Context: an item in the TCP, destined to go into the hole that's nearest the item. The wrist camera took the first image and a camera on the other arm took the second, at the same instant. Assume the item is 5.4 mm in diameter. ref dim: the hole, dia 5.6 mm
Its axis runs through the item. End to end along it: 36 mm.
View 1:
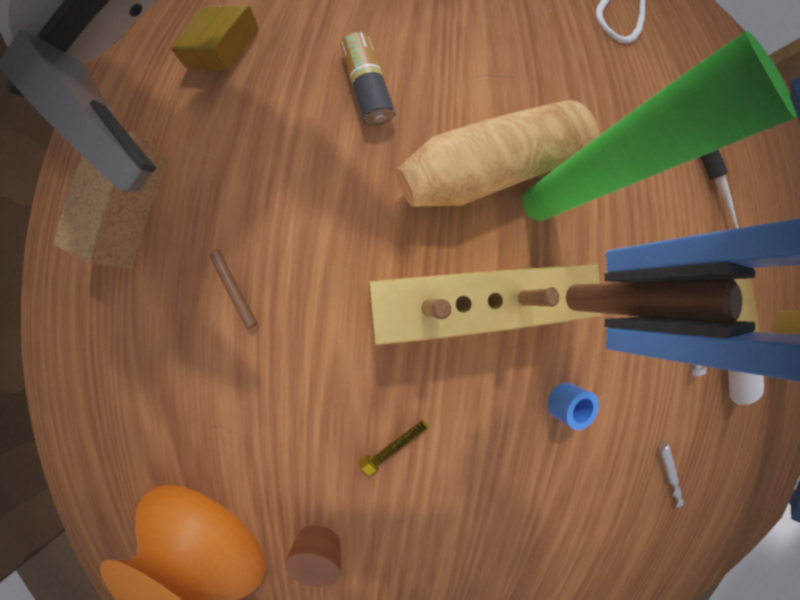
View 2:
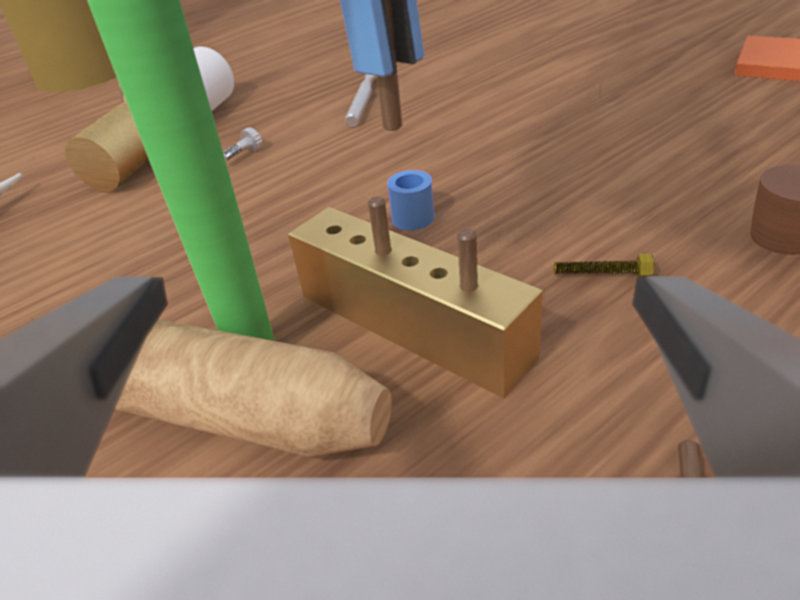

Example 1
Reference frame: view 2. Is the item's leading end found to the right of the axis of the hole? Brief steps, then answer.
Tip at (392, 128), hole at (410, 261)
Gap along the axis ≈ 45.2 mm
Pushed straight in, it lands at (408, 262)
Its miss has a component of 2.0 px to the left
Scale that way ≈ 3.21 px/mm
Offset = 2.0 / 3.21 = 0.6 mm
Answer: No
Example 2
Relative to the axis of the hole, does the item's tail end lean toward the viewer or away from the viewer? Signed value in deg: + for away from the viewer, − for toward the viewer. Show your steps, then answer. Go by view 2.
Tip at (392, 128)
10 mm back along its center line: (389, 91)
If it were straight, that would be at (388, 92)
The difference has a component of 0.3 px away from the viewer
At about 1.54 px/mm, that's 0.3 / 1.54 = 0.2 mm
Its tail end leans asin(0.2 / 10) = 1° that way, so its tip points toward the viewer
Answer: +1
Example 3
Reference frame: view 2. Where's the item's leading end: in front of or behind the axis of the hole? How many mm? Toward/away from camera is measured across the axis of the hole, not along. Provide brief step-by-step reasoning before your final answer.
View 2: tip at (392, 128), hole at (410, 261)
View 1: tip at (574, 297), hole at (495, 300)
Let g be the gap along the axis, d the offset away from view 2's camera, and s the offset to the right in view 2
s ≈ -0.6 mm
In view 2 it looks 36.0 mm out along the axis: 0.8 g + 0.59 d = 36.0
In view 1 it looks -0.8 mm across the axis (down is positive): 0.66 d + 0.75 s = -0.8
Solving: g = 45.4 mm, d = -0.5 mm
Answer: In front, 0.5 mm
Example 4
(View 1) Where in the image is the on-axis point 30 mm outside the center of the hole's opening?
(539, 301)
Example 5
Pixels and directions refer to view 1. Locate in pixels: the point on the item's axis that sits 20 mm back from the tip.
(645, 299)
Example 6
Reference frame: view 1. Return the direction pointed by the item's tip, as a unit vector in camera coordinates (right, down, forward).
[-0.09, -0.02, 1.00]
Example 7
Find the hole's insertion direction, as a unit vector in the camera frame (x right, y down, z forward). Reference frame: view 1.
[-0.08, 0.00, 1.00]
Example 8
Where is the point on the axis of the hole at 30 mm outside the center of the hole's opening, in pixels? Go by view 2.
(400, 176)
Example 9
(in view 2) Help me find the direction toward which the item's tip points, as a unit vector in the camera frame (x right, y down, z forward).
[0.09, 0.78, 0.62]
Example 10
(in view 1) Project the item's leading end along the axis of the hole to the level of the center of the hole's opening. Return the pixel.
(495, 298)
